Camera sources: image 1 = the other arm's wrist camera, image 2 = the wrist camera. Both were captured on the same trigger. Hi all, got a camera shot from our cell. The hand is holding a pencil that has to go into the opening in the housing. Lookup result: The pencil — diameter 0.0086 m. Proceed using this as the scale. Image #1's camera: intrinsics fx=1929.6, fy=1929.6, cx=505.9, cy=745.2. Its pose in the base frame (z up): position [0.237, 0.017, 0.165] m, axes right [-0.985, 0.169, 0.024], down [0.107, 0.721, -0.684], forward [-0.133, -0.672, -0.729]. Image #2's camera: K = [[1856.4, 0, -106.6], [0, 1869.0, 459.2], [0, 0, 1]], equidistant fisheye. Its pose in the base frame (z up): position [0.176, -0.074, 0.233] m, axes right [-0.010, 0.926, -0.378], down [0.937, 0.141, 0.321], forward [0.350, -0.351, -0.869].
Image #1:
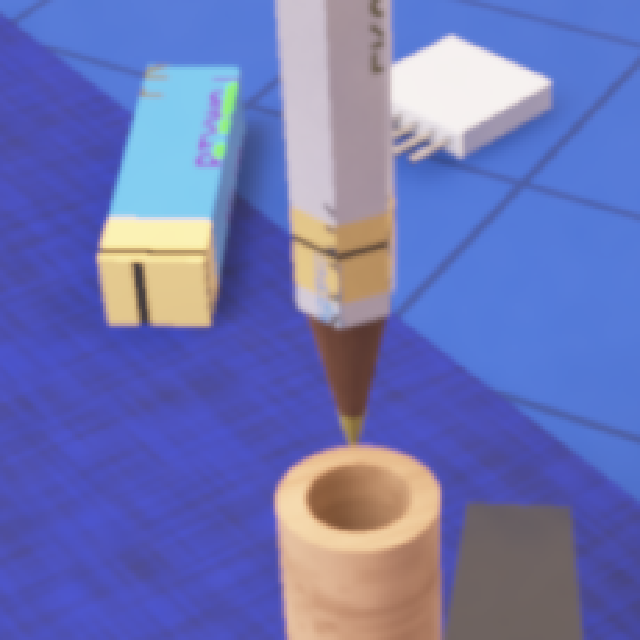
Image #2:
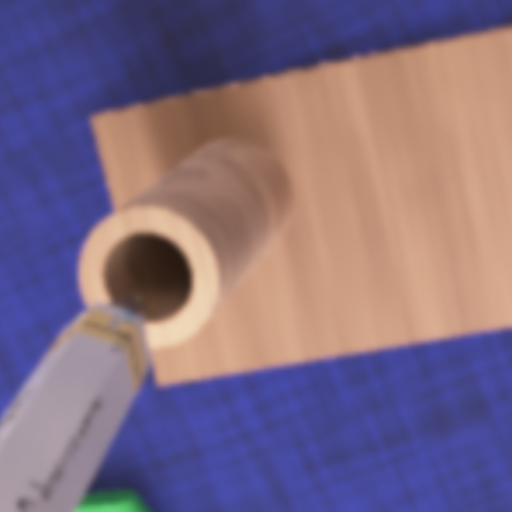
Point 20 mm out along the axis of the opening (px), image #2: [93, 327]
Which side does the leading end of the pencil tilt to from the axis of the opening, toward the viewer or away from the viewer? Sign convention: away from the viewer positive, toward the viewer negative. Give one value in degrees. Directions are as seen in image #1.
6
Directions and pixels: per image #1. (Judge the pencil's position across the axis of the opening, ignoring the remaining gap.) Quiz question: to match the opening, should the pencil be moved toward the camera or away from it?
Away from it
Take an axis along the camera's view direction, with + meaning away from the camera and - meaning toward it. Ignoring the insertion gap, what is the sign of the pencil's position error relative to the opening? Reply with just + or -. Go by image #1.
-
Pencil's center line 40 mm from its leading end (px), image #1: [336, 36]
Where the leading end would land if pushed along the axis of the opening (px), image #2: [154, 281]
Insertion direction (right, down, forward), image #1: [-0.02, 0.68, 0.73]
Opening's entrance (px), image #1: [358, 497]
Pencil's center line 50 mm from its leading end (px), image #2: [30, 473]
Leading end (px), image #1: [353, 443]
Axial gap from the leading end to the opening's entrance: 6.7 mm
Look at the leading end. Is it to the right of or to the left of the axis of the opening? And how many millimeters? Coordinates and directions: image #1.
Left, 0.3 mm
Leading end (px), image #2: [137, 297]
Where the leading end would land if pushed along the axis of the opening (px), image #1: [355, 502]
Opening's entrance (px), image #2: [148, 277]
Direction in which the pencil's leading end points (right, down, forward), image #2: [0.28, -0.34, 0.90]
